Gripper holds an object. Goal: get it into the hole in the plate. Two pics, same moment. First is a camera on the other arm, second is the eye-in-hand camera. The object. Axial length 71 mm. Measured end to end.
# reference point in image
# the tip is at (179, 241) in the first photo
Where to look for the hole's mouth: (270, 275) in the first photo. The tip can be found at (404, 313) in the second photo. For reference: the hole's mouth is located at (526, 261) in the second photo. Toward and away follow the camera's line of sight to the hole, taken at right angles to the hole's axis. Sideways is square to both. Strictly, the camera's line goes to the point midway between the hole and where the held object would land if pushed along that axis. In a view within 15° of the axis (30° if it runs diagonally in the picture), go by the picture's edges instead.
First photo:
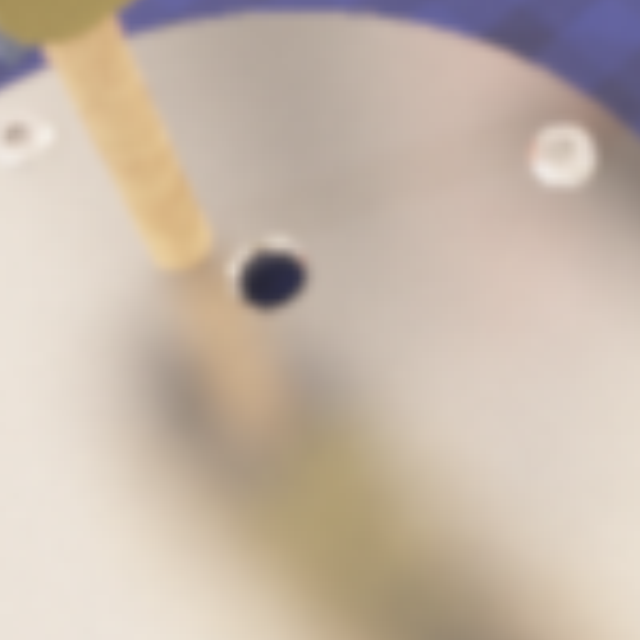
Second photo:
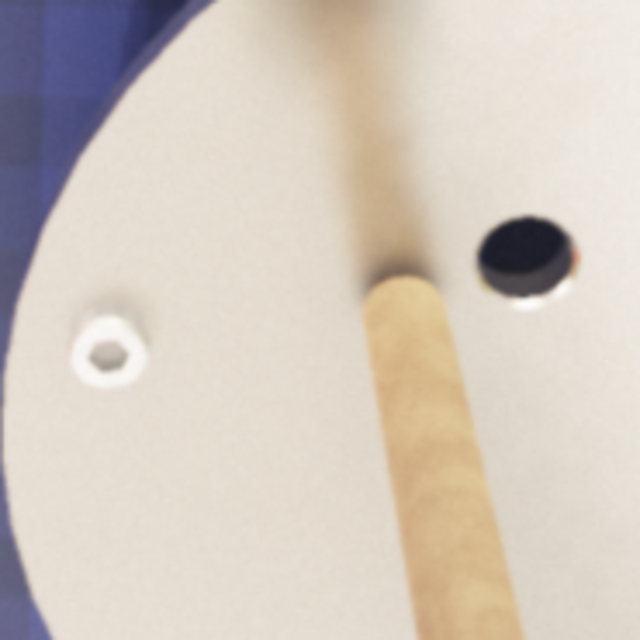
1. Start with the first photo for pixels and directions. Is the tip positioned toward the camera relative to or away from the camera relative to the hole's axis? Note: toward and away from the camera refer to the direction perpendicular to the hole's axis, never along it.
away
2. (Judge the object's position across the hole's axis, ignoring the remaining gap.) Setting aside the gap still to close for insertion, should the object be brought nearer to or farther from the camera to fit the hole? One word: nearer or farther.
nearer
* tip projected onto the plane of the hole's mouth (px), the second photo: (402, 304)
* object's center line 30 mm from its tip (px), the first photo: (108, 93)
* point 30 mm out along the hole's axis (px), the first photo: (211, 131)
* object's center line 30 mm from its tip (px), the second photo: (460, 590)
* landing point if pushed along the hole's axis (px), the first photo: (182, 246)
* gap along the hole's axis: 1 mm
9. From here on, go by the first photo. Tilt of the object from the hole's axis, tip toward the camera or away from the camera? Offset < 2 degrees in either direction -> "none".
none
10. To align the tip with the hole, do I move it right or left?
right
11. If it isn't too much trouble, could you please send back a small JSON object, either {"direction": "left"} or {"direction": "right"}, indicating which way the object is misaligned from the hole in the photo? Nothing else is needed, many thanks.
{"direction": "left"}
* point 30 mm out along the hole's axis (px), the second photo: (610, 527)
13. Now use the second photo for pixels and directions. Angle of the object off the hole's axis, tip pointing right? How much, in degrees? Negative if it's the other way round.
0
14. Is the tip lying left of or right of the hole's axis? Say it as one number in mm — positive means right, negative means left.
-10
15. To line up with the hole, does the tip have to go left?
no
